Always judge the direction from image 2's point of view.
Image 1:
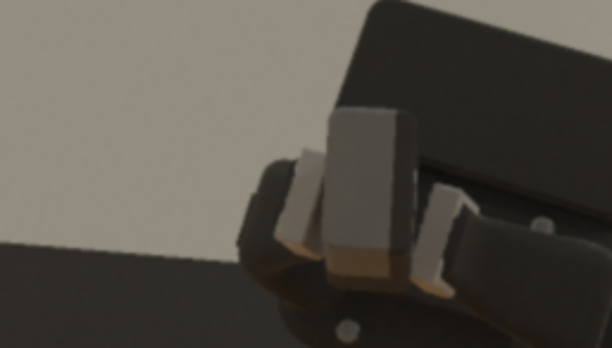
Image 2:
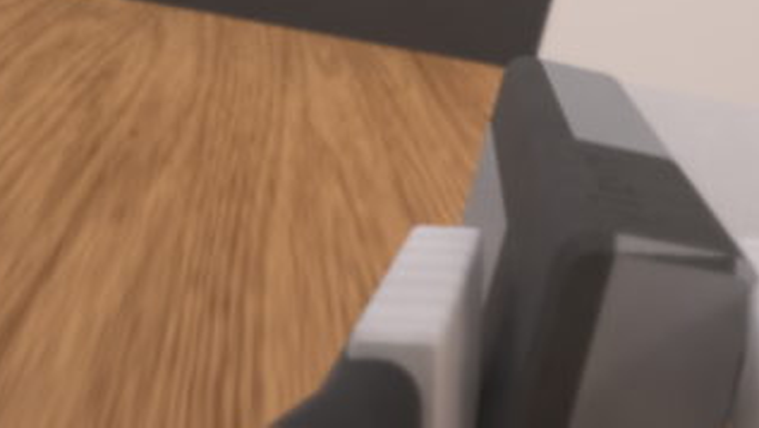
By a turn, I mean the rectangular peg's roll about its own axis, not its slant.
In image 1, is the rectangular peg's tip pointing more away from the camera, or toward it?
Toward
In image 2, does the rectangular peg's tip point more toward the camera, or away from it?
Away
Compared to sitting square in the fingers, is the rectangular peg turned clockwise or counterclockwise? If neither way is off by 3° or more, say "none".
Clockwise
